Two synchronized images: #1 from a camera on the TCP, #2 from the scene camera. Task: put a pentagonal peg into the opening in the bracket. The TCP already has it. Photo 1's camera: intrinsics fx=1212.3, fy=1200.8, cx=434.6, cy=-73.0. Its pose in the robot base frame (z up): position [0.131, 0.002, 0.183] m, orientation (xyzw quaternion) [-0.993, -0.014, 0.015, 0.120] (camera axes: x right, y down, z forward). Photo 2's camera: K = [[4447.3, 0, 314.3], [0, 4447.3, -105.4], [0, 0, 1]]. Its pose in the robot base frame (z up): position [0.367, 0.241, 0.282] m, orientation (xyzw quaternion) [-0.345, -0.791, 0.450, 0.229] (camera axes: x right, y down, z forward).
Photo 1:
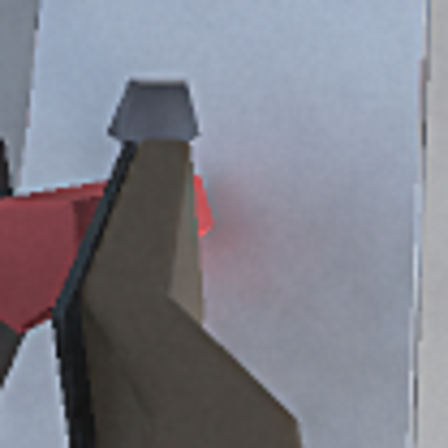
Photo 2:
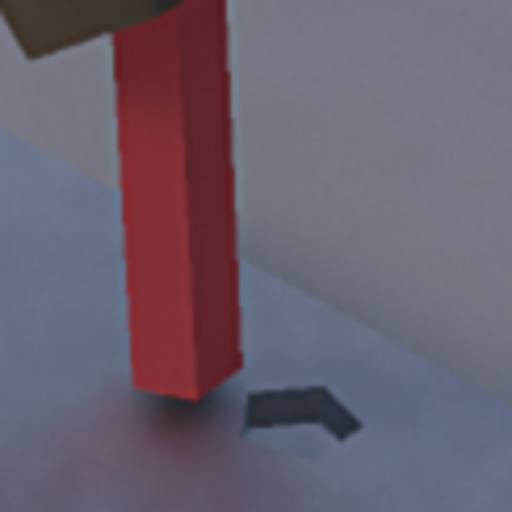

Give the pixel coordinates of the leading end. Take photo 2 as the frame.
(183, 371)

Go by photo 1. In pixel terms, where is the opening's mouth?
(154, 118)

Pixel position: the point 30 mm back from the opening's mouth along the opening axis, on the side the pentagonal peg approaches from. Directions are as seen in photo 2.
(313, 166)

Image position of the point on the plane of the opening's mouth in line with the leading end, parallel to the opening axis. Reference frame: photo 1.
(175, 211)

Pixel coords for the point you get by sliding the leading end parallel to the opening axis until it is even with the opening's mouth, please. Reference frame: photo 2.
(183, 385)

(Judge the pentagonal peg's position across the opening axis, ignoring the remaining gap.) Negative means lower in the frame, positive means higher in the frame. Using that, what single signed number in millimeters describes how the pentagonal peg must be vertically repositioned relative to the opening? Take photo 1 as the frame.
+12.2 mm

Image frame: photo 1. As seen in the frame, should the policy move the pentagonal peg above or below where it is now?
Above

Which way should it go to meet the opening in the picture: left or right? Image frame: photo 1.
Left

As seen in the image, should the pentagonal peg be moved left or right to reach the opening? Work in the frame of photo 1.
Left

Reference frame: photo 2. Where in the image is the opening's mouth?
(298, 420)

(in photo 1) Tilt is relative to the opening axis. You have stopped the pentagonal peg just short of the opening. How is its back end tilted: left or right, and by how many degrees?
Right, 2°

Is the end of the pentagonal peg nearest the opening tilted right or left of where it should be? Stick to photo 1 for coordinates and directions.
left

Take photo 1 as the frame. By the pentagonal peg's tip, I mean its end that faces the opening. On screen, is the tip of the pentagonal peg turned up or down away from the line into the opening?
up

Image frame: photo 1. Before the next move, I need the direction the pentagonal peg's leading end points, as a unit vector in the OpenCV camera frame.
[-0.01, 0.16, 0.99]

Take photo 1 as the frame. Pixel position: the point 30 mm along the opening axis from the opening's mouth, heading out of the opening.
(86, 96)

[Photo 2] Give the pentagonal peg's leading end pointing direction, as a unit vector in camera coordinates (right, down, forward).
[0.03, 0.88, 0.47]

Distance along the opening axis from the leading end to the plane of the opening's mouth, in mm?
1.7 mm

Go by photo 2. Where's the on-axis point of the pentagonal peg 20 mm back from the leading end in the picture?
(175, 201)

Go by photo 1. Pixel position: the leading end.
(172, 211)

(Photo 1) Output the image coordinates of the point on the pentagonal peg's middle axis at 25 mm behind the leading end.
(125, 226)

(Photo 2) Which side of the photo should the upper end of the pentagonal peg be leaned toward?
The right.

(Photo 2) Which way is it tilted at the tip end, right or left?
right
